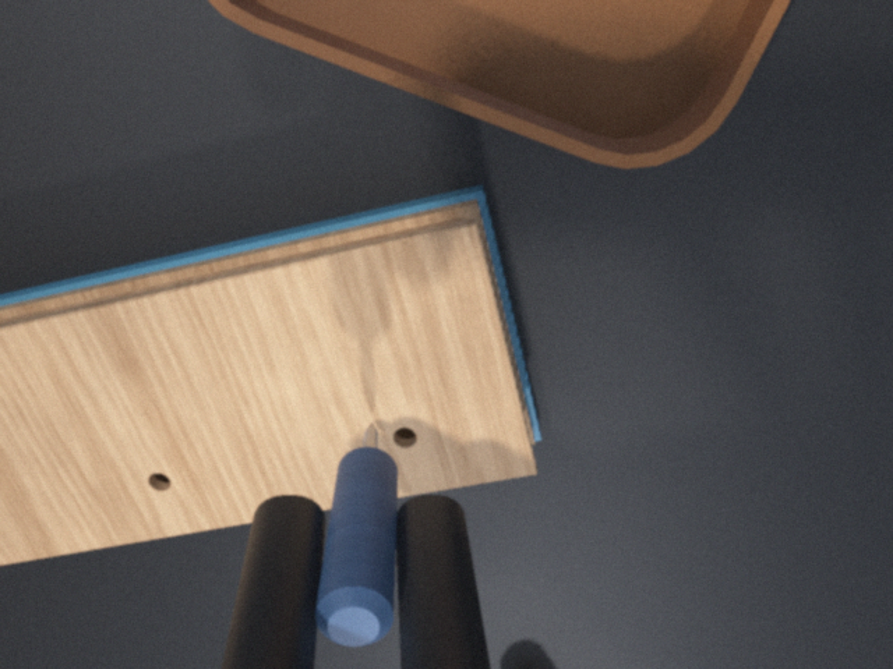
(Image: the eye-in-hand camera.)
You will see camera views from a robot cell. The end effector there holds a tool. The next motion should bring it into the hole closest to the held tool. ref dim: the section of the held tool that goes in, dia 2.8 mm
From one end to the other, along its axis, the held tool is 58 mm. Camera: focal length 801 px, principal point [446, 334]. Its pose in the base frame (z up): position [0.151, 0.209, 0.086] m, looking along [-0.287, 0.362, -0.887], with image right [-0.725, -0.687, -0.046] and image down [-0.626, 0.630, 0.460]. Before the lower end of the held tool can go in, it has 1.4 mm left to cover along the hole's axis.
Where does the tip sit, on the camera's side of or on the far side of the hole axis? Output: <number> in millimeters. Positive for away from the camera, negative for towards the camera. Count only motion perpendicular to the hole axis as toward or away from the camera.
-3.2

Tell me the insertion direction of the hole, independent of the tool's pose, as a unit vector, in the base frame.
[0.00, 0.00, -1.00]

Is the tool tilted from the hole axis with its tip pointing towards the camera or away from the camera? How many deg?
away, 4.0°

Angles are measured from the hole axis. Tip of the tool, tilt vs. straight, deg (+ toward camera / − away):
-4.0°

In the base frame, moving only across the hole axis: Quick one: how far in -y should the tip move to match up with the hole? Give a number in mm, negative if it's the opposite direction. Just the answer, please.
1.3

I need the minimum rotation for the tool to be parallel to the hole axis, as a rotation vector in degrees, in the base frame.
[-6, 1, 0]

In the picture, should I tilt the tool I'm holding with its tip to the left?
No

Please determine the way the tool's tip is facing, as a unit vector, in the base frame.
[0.02, 0.10, -1.00]
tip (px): [372, 423]
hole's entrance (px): [404, 437]
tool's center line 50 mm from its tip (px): [357, 589]
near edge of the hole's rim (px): [406, 428]
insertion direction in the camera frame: [0.05, -0.46, 0.89]
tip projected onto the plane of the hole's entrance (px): [373, 419]
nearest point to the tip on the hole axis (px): [404, 441]
